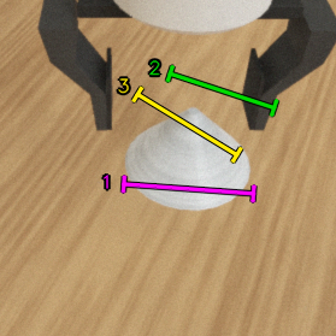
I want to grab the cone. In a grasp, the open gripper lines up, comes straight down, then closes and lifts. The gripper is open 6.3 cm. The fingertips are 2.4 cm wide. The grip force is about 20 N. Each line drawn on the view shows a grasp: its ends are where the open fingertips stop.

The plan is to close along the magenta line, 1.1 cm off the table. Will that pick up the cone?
No.
